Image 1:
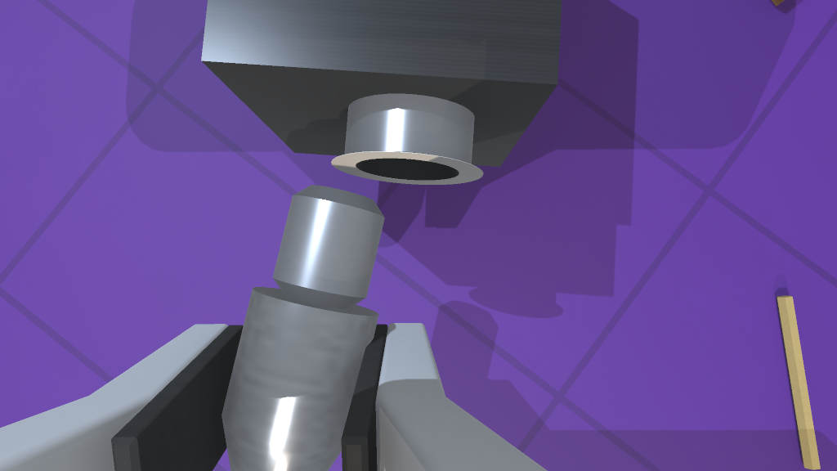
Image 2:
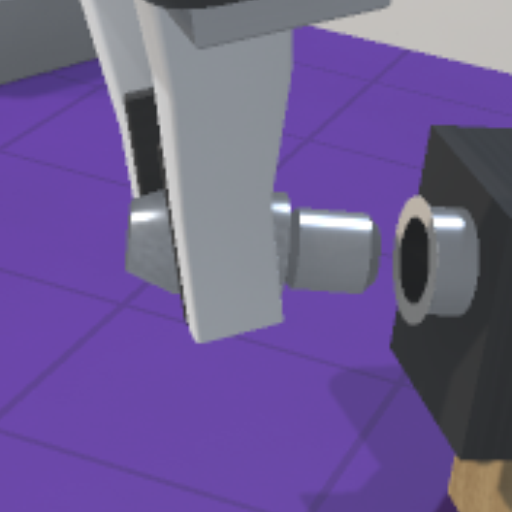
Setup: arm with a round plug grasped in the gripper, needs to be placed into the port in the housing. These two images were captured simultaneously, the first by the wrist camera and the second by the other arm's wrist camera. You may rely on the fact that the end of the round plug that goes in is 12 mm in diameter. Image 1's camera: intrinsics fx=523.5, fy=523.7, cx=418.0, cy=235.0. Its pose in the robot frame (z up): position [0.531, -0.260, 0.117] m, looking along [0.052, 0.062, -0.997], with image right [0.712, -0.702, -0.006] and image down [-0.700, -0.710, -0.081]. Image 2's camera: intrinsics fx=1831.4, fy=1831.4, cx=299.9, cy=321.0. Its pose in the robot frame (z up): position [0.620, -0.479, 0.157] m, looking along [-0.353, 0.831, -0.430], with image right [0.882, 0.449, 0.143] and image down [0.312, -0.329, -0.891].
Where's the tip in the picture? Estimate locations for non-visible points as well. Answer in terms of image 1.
[342, 193]
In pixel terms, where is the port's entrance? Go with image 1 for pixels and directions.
[407, 170]
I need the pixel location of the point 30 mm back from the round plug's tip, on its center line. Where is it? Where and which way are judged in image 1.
[287, 427]
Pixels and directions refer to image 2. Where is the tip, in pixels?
[375, 254]
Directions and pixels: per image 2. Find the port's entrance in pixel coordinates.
[414, 260]
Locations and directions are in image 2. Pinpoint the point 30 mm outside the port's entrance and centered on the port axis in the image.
[211, 254]
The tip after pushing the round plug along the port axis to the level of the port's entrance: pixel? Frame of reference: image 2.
[394, 255]
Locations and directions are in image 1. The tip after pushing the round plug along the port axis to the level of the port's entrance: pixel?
[344, 170]
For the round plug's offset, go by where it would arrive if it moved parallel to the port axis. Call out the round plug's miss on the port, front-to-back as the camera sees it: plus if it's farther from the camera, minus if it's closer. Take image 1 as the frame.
+3.9 mm
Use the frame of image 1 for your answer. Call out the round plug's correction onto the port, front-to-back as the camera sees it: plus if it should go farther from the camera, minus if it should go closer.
-3.9 mm
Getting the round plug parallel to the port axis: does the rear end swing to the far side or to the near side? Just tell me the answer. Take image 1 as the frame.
Near side
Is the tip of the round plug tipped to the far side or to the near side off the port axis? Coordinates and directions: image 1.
Near side
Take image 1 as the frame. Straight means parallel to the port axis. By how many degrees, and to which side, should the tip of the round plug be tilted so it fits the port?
8.5° to the left
